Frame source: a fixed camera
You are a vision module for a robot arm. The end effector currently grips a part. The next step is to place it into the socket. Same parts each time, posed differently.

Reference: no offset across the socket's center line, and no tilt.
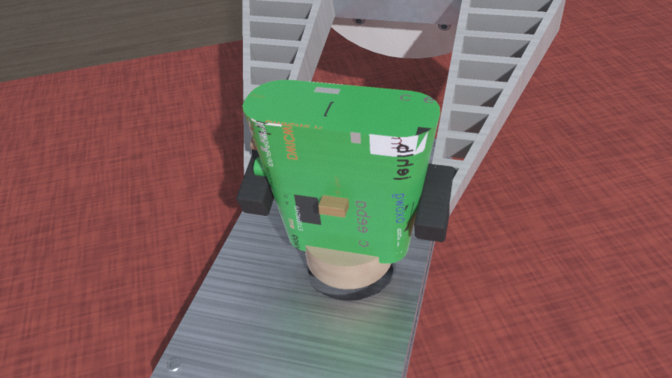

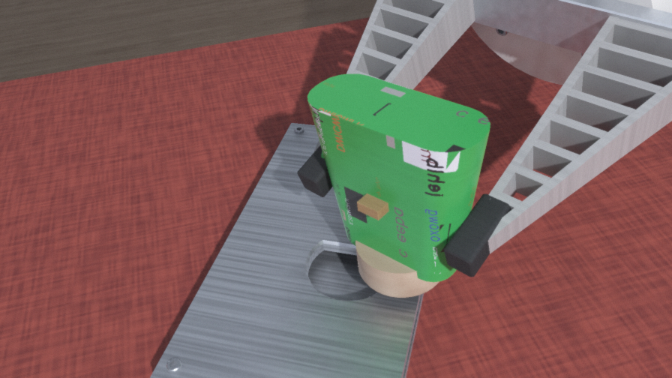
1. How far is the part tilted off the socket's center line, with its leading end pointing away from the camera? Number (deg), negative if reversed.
-2

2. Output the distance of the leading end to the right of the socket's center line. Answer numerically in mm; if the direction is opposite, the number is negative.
17.3

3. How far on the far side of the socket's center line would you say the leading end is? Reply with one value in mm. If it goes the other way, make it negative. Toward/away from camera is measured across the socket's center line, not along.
-4.0

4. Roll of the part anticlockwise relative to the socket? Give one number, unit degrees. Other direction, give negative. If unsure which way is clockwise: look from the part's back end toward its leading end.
-25

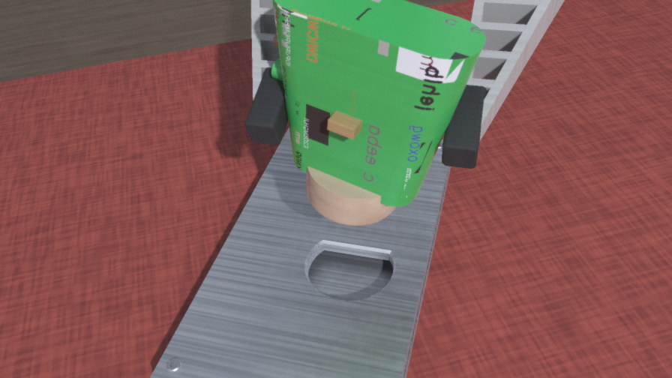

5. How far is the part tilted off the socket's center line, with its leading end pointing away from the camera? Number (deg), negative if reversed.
2

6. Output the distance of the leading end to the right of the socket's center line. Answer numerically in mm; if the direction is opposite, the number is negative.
2.2

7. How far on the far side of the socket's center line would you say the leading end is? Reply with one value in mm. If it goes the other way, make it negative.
1.7

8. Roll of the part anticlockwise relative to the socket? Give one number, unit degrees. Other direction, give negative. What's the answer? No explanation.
-12

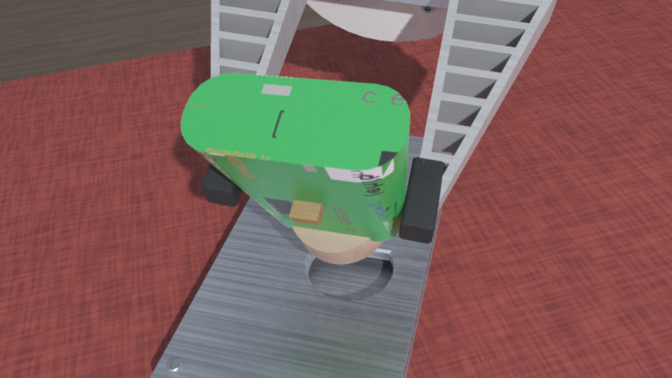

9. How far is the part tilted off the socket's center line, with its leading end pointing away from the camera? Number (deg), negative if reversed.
22

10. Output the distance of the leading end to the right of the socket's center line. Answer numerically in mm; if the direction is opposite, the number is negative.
-0.7

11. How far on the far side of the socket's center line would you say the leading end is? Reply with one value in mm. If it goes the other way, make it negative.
-3.4

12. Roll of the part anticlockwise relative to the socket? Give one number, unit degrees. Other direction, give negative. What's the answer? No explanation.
-2

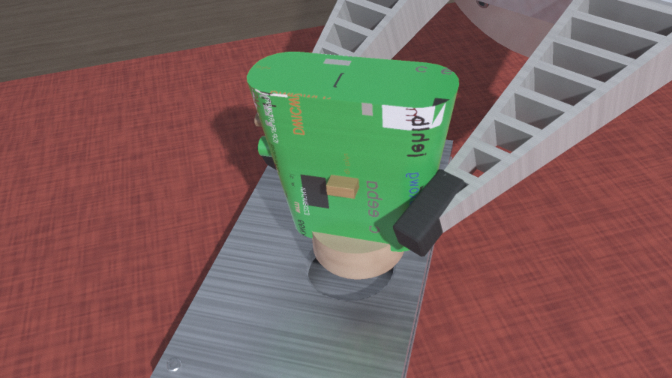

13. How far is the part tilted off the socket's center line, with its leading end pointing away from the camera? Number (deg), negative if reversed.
-1

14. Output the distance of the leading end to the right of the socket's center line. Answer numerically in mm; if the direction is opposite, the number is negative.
3.3

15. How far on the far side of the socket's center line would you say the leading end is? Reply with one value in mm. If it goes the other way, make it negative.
-6.6

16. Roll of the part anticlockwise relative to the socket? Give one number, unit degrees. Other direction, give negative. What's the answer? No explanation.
-1

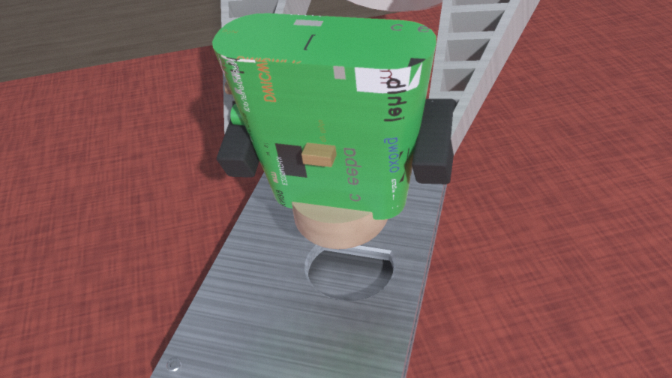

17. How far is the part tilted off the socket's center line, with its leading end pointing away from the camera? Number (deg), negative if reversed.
2

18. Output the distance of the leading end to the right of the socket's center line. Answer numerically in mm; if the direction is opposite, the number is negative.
-1.5

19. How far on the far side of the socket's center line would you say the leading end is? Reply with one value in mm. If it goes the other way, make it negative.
-4.5

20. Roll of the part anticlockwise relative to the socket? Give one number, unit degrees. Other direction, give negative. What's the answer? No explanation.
0

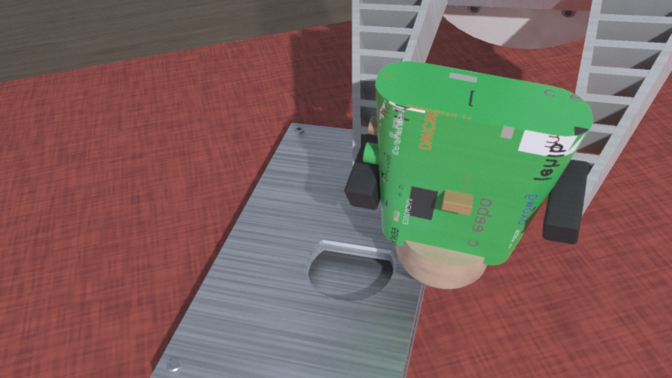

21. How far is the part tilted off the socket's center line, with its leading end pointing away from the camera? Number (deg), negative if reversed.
1

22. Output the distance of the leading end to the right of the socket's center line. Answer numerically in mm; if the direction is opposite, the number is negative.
29.5

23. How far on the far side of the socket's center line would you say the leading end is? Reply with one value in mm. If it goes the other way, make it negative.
-5.0

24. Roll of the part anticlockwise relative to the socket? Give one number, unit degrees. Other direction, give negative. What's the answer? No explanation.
1

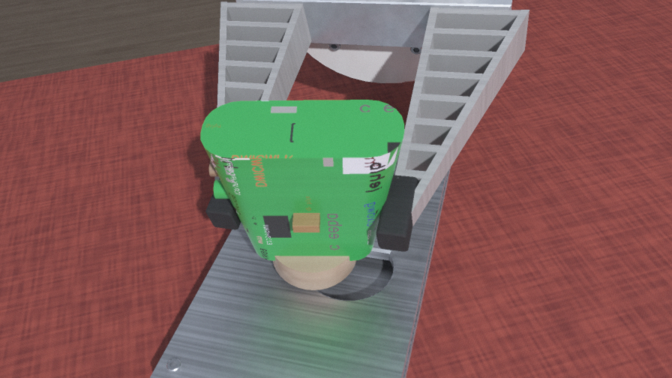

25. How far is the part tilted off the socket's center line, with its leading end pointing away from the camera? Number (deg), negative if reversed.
9

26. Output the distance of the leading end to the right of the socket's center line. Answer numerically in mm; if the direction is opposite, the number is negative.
-11.5

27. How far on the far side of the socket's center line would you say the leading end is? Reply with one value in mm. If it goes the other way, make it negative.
3.7

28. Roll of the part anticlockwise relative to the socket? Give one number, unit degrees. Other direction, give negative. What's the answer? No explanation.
14
